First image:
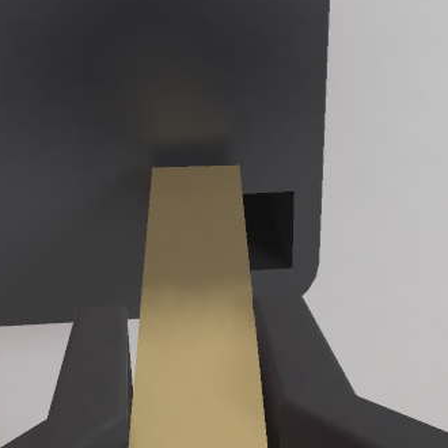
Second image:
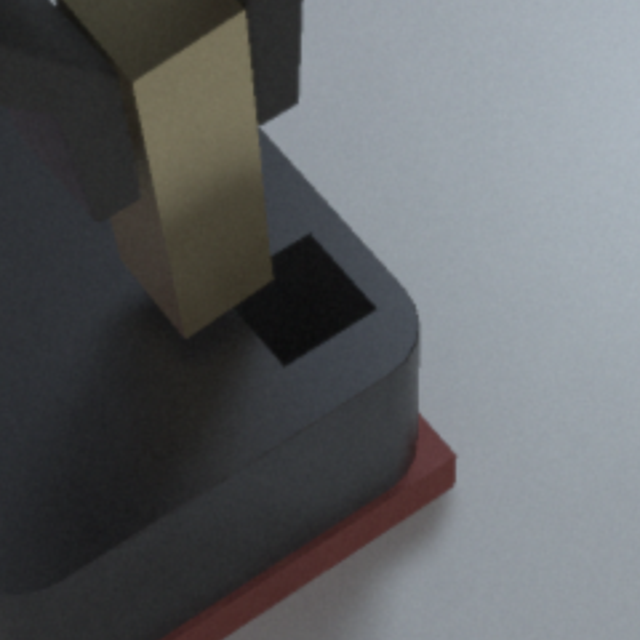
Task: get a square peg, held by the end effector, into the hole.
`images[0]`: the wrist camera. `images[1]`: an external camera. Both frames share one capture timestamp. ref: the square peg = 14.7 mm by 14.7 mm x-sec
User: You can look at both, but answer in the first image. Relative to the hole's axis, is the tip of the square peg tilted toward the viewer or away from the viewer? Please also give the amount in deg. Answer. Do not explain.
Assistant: 6° toward

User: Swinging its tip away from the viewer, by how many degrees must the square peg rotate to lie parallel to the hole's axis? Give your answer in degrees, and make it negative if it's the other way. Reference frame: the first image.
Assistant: 6

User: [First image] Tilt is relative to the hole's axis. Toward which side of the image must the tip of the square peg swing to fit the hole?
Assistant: Left

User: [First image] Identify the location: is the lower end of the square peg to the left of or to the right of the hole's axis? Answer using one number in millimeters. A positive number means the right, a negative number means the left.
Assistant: -7.9

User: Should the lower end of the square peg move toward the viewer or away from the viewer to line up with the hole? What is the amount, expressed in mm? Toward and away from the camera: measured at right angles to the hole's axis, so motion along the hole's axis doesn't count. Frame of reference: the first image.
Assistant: 10.9 mm away

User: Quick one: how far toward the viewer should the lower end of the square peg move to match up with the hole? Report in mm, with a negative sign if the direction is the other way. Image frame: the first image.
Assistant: -10.9
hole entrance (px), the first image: [250, 232]
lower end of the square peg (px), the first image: [197, 202]
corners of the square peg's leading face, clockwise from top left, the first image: [152, 167], [239, 165], [239, 236], [157, 238]
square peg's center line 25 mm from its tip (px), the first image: [197, 297]
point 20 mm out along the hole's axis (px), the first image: [267, 292]
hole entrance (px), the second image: [297, 299]
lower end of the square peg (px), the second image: [197, 269]
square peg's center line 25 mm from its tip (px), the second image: [179, 173]
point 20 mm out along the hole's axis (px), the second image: [290, 207]
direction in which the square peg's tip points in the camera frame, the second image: [-0.05, 0.24, 0.97]
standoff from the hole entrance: 4.8 mm
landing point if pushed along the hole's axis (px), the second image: [200, 290]
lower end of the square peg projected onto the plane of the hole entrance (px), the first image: [194, 190]
